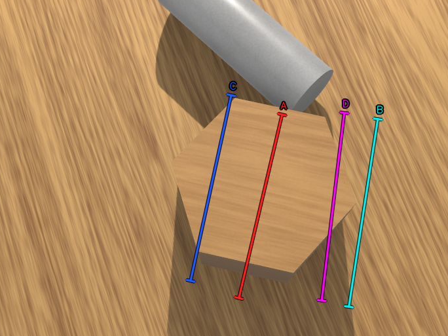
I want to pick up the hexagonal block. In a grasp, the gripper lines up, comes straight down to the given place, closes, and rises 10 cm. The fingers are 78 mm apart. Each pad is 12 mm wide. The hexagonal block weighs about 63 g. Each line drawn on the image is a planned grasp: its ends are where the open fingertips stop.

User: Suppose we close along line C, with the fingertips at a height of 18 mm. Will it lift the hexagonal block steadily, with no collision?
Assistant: Yes.
